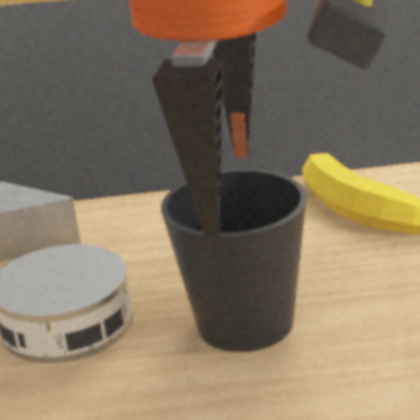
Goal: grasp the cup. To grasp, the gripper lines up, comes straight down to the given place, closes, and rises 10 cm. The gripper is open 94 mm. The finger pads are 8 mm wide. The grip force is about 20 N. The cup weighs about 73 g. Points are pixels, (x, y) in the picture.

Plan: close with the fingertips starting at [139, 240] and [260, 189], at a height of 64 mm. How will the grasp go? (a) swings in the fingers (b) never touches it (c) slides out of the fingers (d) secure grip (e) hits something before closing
c
